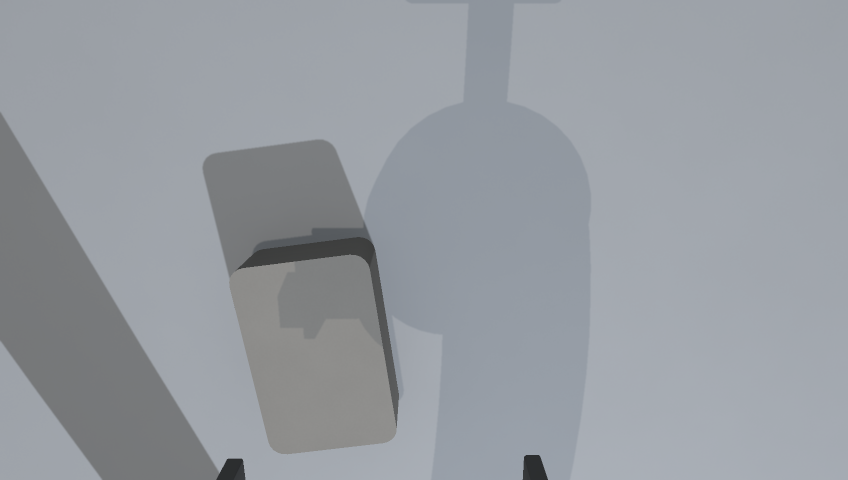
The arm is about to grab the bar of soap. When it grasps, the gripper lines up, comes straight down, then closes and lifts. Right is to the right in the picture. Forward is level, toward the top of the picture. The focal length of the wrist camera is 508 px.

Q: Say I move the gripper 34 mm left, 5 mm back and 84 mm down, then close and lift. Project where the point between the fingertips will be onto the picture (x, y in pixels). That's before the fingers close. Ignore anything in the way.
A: [315, 338]

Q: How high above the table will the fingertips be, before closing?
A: 5 mm

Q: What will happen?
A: It's held firmly, and lifts cleanly.
